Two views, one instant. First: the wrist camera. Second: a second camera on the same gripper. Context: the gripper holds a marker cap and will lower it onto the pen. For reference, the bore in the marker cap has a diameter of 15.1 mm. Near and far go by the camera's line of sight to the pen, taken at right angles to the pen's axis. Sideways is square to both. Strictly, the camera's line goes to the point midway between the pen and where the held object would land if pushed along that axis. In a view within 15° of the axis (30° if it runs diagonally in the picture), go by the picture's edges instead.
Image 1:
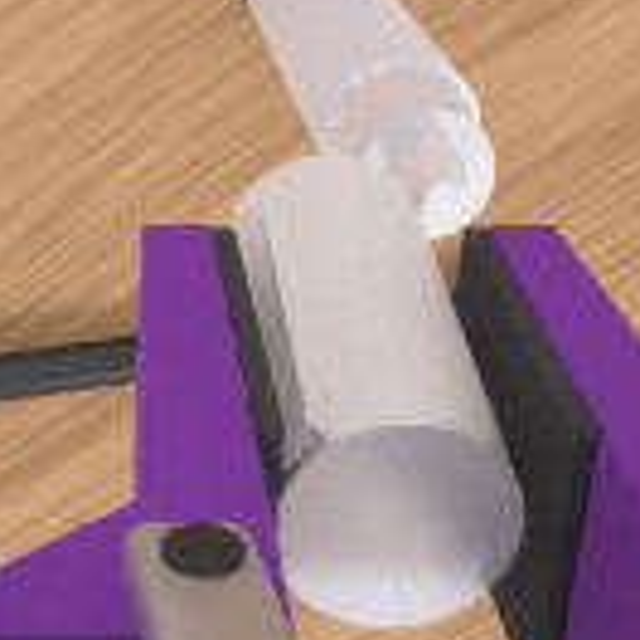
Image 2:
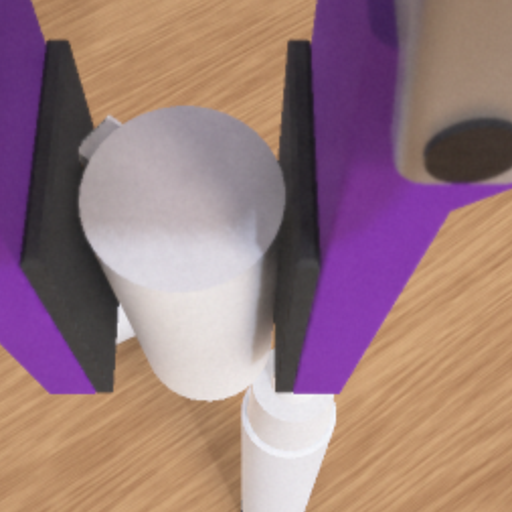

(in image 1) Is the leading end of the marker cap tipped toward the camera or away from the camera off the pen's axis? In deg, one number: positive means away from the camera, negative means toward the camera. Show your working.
Leading end at [322, 242]
30 mm back along its center line: [373, 435]
If it were straight, that would be at [382, 385]
The difference has a component of 42.4 px away from the camera
At about 12.37 px/mm, that's 42.4 / 12.37 = 3.4 mm
Its back end leans asin(3.4 / 30) = 7° that way, so its leading end points toward the camera
Final answer: -7
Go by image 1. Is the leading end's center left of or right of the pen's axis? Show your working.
Leading end at [322, 242], pen at [446, 205]
Gap along the axis ≈ 8.5 mm
Pushed straight on, it lands at [308, 210]
Its miss has a component of 124.4 px left
Scale that way ≈ 11.16 px/mm
Offset = 124.4 / 11.16 = 11.1 mm
Final answer: left
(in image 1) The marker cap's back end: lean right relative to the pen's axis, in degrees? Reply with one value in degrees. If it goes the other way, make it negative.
-5
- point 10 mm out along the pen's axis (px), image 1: [470, 242]
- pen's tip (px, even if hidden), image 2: [297, 360]
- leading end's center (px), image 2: [208, 339]
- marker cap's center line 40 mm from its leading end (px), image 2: [183, 202]
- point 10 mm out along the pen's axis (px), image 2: [302, 330]
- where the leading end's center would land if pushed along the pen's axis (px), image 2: [210, 363]
